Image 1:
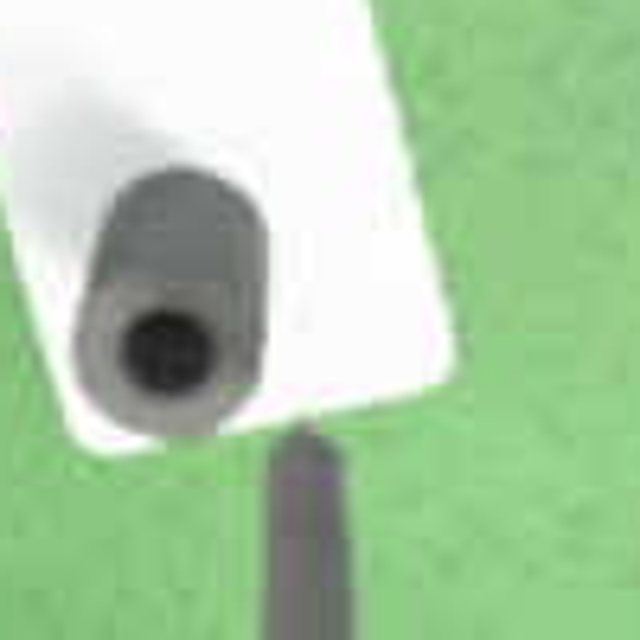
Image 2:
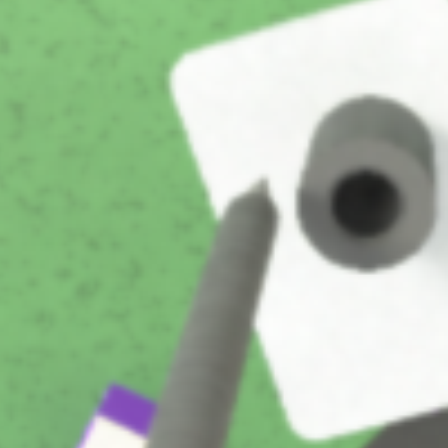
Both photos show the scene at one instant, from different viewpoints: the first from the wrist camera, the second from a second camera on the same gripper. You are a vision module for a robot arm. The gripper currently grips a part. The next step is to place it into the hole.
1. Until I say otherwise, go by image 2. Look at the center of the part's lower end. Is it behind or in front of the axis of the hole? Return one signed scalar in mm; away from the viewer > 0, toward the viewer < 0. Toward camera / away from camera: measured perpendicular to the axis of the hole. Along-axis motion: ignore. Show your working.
Image 2: leading end at x=264, y=177, hole at x=366, y=206
Image 1: leading end at x=303, y=410, hole at x=166, y=356
Let g be the gap along the axis, d the offset away from image 2's camera, and s the offset to the right in image 2
s ≈ -16.6 mm
In image 2 it looks -3.0 mm out along the axis: 0.27 g + 0.96 d + 0.12 s = -3.0
In image 1 it looks 3.6 mm out along the axis: 0.42 g - 0.9 d - 0.09 s = 3.6
Solving: g = 1.7 mm, d = -1.5 mm
Answer: -1.5

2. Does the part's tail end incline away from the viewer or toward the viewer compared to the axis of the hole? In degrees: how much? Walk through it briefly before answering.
If it were straight, the part would be seen about 15° from end-on
It's seen about 21° from end-on
Its tail end leans 21 - 15 = 6° away from the viewer, so its leading end points toward the viewer
Answer: away, 6°
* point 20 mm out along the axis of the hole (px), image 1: x=153, y=433
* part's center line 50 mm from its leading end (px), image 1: x=307, y=592
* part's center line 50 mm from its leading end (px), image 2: x=223, y=311
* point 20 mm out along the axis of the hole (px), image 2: x=362, y=242
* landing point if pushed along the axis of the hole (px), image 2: x=265, y=174
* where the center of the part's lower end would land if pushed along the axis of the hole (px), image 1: x=303, y=404

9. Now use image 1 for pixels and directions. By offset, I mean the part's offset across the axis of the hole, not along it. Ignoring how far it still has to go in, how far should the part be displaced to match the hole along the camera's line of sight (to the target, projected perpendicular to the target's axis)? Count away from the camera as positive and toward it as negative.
-4.4 mm
